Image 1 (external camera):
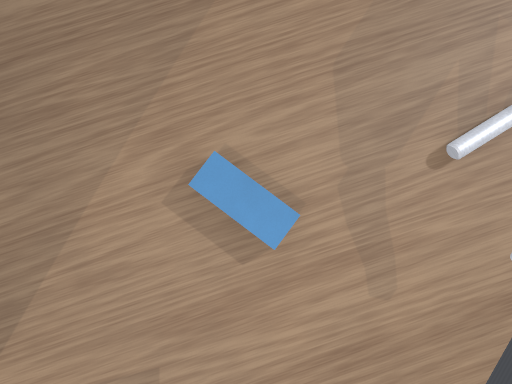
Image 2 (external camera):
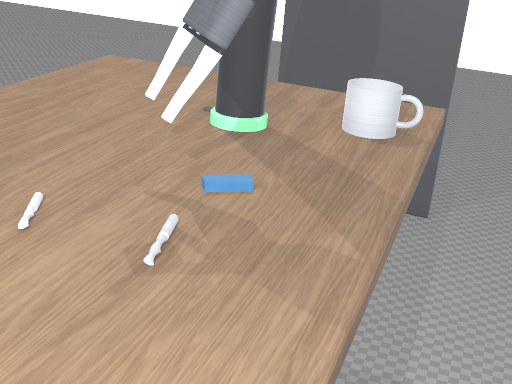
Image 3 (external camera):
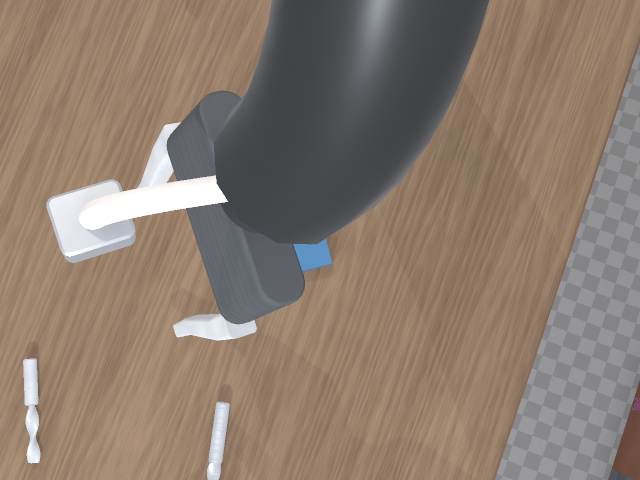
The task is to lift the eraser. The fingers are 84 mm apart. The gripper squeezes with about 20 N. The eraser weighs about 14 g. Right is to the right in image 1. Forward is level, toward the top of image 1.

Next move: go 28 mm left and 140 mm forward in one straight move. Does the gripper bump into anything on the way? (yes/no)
no
